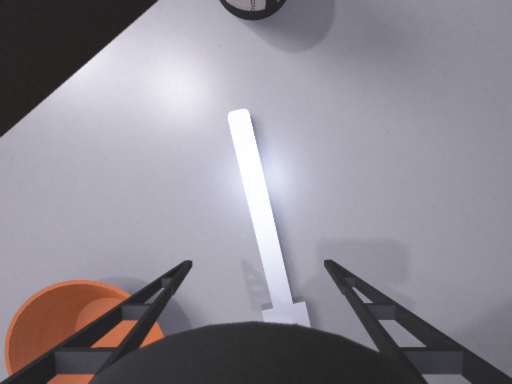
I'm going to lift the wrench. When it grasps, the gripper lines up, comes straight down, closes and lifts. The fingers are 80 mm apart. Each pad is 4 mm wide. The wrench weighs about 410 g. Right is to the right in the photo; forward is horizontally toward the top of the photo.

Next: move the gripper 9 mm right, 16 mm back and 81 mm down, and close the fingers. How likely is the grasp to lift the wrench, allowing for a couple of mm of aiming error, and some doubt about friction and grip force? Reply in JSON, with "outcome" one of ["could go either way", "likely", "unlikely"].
{"outcome": "could go either way"}

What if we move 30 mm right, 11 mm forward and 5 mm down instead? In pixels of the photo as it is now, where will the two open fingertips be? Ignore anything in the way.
(241, 243) and (370, 242)

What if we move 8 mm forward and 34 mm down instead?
(204, 235) and (313, 234)

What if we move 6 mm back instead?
(192, 272) and (323, 272)
